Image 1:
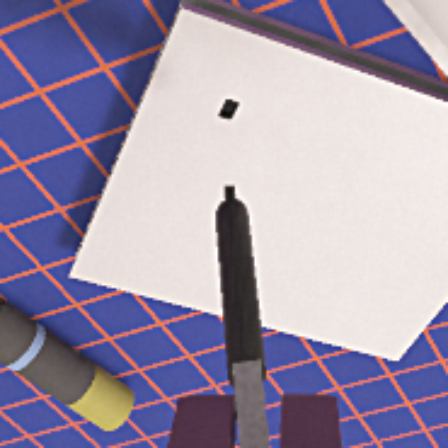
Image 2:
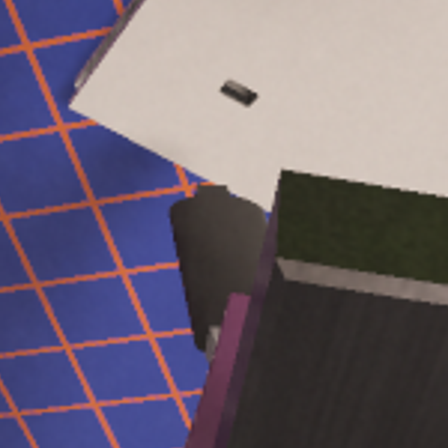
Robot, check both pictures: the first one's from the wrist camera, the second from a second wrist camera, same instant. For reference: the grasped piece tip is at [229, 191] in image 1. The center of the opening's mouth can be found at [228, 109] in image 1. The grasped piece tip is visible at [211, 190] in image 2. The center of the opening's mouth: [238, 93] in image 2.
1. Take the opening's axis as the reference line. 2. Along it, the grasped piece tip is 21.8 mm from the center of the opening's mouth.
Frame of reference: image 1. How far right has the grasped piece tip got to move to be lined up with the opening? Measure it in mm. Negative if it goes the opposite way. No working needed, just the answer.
-1.8

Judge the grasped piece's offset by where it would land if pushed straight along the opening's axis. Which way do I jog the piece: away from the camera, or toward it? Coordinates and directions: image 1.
away

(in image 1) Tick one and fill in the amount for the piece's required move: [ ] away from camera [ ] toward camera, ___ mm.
Away from camera, 2.4 mm

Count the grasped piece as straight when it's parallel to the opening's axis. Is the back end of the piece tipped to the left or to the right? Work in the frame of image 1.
right

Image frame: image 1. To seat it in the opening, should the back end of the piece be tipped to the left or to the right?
left

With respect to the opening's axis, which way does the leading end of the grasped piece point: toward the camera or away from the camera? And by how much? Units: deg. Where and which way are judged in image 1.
Toward, 10°

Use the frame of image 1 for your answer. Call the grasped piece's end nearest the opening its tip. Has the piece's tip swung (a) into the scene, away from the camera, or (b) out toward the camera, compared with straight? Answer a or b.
b

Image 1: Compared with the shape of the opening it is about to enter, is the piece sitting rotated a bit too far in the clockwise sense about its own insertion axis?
No

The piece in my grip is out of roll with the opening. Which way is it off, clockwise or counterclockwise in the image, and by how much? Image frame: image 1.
Counterclockwise, by 23°.

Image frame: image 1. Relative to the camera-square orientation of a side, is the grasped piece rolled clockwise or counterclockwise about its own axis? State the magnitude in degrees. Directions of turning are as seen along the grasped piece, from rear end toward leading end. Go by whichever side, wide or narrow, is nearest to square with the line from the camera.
Unclear from this view: probably between 9° clockwise and 27° counterclockwise. A closer look or another angle would help.

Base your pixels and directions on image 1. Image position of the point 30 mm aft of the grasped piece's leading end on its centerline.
[249, 395]

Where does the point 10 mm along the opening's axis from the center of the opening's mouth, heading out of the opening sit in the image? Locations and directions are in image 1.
[223, 148]

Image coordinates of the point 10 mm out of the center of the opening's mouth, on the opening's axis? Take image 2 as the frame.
[233, 142]

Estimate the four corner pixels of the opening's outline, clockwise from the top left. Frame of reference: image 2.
[229, 80], [257, 95], [248, 106], [220, 91]

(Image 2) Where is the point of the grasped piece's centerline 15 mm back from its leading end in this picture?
[230, 267]

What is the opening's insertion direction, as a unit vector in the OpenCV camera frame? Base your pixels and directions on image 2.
[0.08, -0.64, 0.77]

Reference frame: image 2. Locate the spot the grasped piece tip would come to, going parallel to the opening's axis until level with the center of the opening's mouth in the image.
[224, 77]

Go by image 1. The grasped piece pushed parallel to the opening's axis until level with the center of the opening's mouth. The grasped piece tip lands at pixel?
[240, 100]
